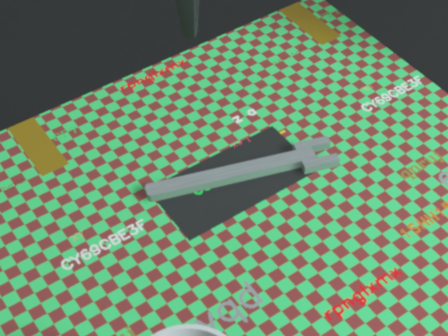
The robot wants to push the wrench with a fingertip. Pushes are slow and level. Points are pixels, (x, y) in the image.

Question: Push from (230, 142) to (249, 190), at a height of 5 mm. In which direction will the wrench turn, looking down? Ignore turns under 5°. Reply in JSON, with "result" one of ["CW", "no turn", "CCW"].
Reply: {"result": "CCW"}
